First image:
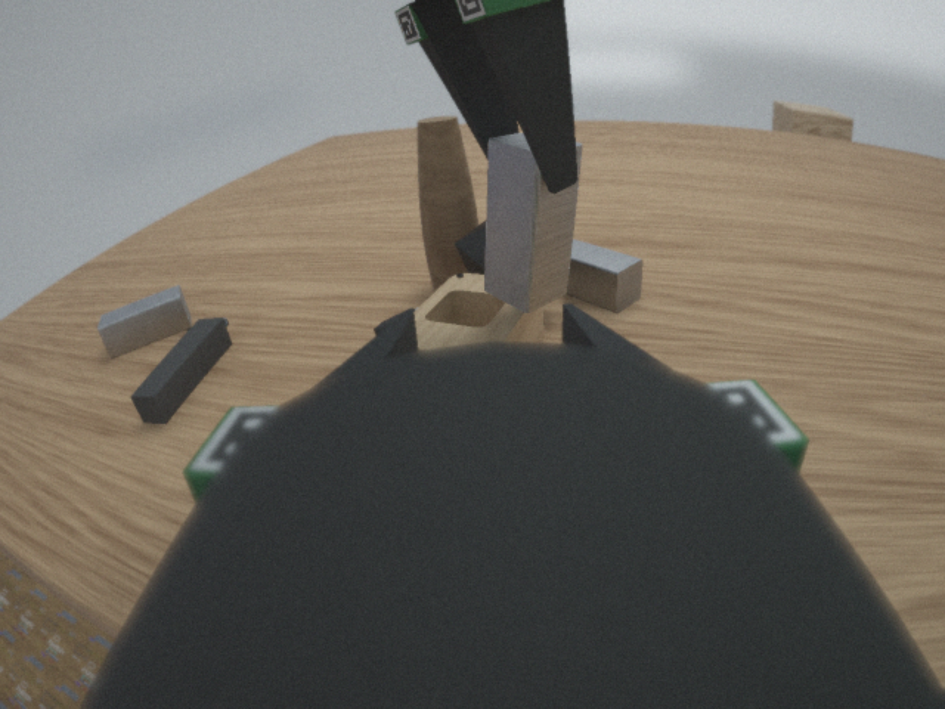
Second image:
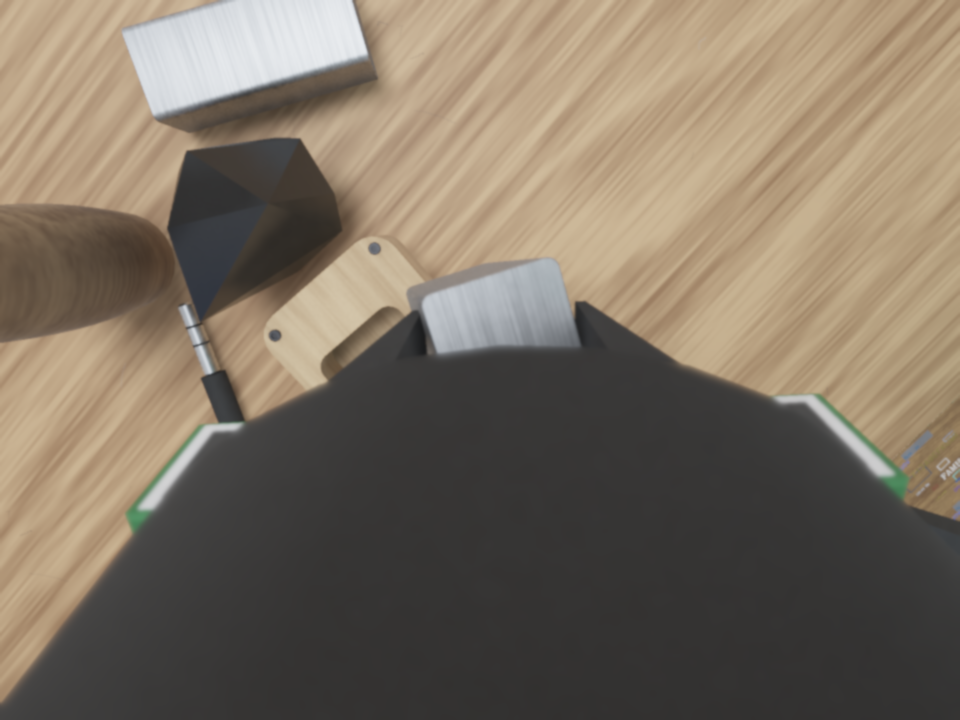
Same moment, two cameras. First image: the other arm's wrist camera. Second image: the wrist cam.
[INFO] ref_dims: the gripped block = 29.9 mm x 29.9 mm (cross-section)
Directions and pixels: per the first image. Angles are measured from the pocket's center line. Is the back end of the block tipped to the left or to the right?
right
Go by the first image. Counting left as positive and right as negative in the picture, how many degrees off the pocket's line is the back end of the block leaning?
-6°
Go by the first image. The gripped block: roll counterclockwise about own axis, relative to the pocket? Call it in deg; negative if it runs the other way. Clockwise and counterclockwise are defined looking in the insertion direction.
-23
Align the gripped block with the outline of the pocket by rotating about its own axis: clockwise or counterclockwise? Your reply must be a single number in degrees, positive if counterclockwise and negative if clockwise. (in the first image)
23
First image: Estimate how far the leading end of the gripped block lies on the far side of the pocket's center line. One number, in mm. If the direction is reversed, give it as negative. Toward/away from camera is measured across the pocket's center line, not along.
-15.0
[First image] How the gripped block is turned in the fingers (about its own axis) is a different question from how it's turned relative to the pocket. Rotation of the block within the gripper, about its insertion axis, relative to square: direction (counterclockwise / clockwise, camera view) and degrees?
counterclockwise, 14°
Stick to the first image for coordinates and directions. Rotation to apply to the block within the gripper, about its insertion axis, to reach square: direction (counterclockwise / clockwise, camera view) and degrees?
clockwise, 14°
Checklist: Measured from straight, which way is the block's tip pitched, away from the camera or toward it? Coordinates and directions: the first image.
The tip is pitched 3° away from the camera.
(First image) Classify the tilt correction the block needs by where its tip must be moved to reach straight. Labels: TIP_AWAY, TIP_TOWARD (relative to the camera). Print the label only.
TIP_TOWARD
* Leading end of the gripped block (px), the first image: (525, 291)
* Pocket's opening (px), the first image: (467, 307)
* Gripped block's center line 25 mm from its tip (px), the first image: (529, 244)
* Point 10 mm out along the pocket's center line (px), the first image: (465, 290)
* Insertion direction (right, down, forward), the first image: [0.10, 0.83, 0.54]
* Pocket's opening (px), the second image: (386, 370)
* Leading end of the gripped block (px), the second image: (462, 318)
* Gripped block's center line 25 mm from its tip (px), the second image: (473, 325)
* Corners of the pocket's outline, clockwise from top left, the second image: (313, 365), (390, 299), (457, 375), (382, 438)
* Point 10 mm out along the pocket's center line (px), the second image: (383, 377)
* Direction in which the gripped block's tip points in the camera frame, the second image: [-0.16, -0.14, 0.98]
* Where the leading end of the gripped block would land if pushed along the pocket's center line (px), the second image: (460, 312)
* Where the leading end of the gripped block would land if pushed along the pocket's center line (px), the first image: (526, 316)
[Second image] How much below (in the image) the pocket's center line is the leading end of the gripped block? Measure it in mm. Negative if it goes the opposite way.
-20.3
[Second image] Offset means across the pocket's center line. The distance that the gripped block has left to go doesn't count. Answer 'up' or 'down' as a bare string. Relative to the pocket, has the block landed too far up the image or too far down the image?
up
